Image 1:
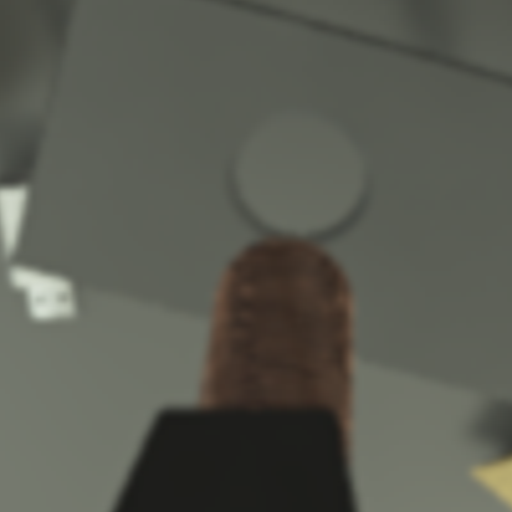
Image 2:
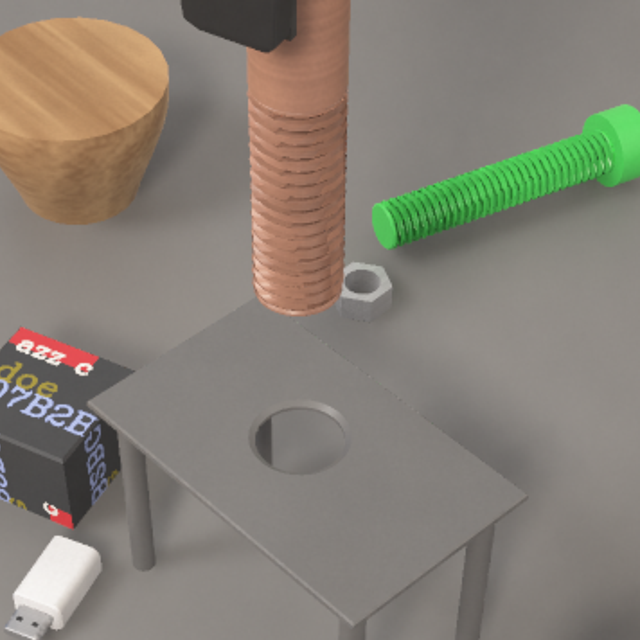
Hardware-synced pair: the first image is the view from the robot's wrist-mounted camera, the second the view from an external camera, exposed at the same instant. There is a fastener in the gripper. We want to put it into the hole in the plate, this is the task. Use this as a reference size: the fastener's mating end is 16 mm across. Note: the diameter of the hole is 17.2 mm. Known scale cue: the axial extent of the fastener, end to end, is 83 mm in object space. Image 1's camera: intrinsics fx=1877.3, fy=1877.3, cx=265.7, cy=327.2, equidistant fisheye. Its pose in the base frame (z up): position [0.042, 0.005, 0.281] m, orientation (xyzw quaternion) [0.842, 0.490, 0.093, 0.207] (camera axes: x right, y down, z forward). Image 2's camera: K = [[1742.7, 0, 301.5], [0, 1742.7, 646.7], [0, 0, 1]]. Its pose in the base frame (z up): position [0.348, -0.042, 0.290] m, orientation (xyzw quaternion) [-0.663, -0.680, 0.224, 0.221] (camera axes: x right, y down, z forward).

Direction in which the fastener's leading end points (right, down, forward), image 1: [0.05, -0.44, 0.90]
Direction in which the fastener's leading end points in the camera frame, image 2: [0.00, 0.59, 0.80]
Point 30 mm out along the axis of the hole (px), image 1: (292, 272)
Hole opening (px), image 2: (300, 436)
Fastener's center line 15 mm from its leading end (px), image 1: (279, 356)
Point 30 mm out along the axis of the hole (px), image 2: (300, 318)
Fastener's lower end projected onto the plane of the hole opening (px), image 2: (297, 435)
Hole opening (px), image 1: (299, 179)
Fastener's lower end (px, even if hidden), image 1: (285, 297)
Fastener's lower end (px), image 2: (298, 287)
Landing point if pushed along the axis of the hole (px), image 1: (295, 179)
